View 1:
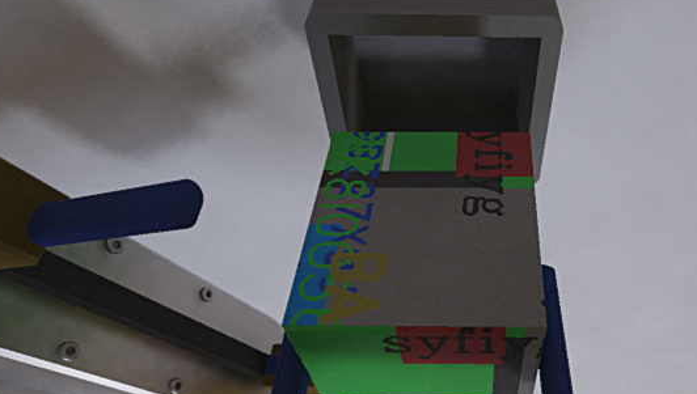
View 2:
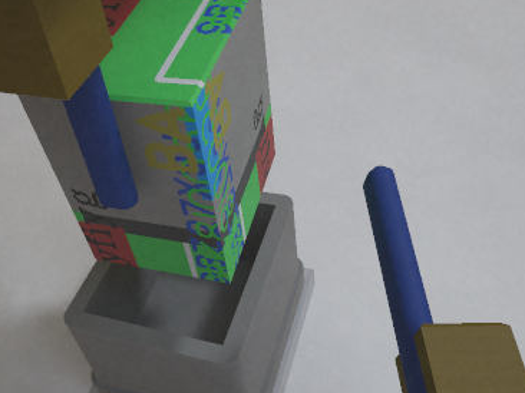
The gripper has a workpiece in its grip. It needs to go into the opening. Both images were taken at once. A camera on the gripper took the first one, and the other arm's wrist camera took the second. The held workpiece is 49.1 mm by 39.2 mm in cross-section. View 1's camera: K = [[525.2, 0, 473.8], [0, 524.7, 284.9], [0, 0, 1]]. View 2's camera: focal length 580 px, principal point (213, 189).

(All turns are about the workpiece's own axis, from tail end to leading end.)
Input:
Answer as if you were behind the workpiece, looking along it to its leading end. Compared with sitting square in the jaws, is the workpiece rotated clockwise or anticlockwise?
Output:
anticlockwise
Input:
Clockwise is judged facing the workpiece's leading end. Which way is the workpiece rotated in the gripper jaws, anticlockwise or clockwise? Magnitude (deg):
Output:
clockwise, 2 deg
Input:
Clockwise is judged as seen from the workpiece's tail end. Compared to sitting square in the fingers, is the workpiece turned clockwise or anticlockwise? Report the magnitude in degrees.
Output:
anticlockwise, 2 deg
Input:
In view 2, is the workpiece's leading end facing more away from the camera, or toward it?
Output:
away
